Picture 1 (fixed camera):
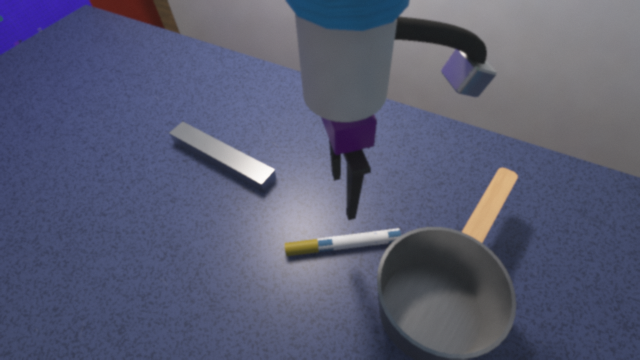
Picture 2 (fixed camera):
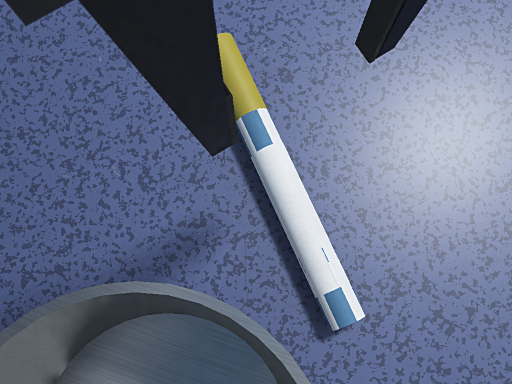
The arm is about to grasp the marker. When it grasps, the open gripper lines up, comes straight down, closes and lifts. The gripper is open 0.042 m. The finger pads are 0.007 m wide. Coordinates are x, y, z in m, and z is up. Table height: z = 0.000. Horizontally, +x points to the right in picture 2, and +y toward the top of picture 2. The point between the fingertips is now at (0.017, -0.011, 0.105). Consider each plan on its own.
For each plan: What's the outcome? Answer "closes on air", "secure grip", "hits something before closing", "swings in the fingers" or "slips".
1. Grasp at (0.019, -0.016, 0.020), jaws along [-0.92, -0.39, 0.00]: closes on air
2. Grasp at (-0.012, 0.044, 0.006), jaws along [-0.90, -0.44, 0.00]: secure grip
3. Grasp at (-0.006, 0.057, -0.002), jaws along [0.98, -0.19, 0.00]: hits something before closing
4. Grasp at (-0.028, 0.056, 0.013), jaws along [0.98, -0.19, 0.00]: hits something before closing
